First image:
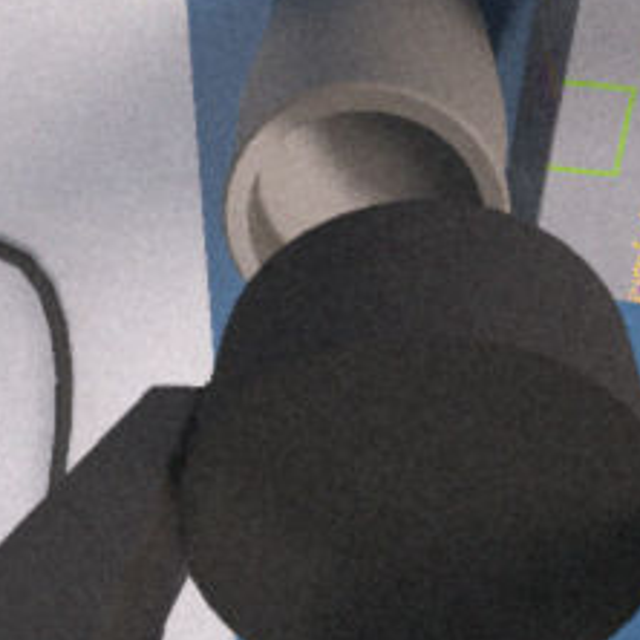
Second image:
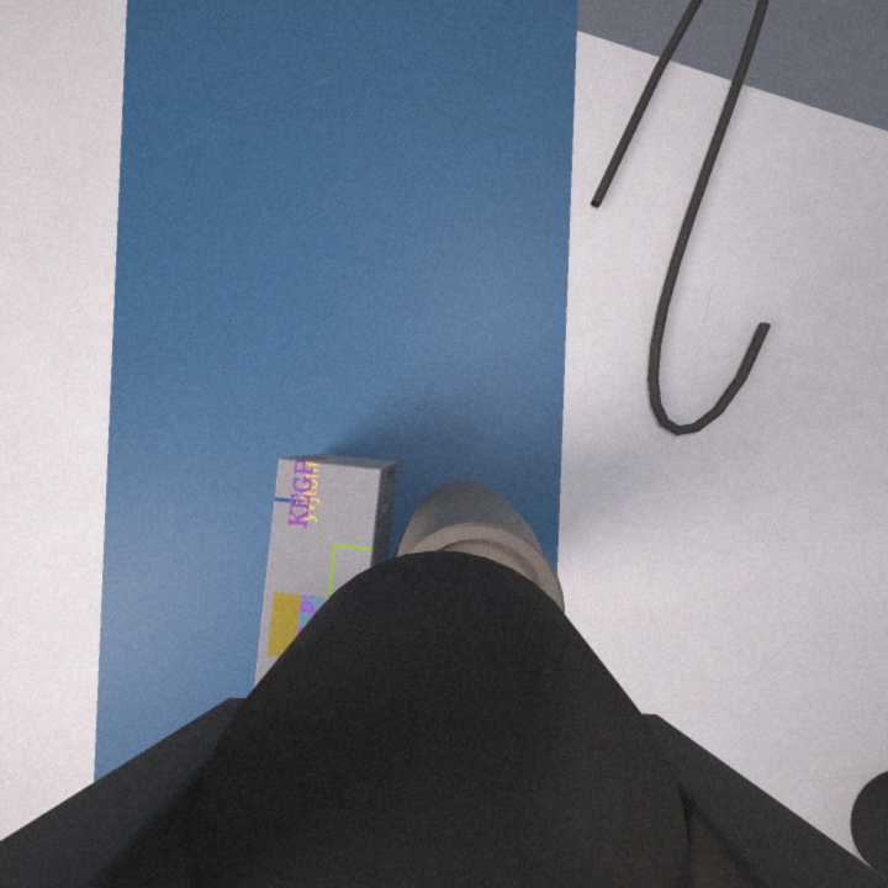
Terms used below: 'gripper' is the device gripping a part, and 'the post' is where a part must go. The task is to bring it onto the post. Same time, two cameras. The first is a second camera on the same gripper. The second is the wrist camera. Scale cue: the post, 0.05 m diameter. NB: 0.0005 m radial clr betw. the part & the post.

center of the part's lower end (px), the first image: [426, 384]
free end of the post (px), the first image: [366, 225]
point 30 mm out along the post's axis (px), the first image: [360, 312]
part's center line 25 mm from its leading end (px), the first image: [427, 511]
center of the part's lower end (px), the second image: [440, 708]
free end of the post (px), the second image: [476, 611]
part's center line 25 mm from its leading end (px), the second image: [438, 823]
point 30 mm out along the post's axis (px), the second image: [485, 664]
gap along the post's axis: 48 mm
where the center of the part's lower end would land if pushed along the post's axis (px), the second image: [443, 607]
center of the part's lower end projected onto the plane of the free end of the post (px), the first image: [421, 230]
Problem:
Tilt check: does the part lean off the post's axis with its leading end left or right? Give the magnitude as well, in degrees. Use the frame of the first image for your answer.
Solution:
right, 1°
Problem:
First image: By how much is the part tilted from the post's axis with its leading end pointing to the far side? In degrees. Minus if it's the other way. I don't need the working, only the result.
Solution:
-2
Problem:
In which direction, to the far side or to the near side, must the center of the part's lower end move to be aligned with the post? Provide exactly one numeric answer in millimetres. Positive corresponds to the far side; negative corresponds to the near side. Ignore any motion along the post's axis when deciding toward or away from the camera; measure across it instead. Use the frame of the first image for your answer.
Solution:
-1
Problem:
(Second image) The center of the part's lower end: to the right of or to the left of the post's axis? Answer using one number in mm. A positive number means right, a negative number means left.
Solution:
-9
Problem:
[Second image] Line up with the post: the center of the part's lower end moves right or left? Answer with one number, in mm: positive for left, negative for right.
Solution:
-9
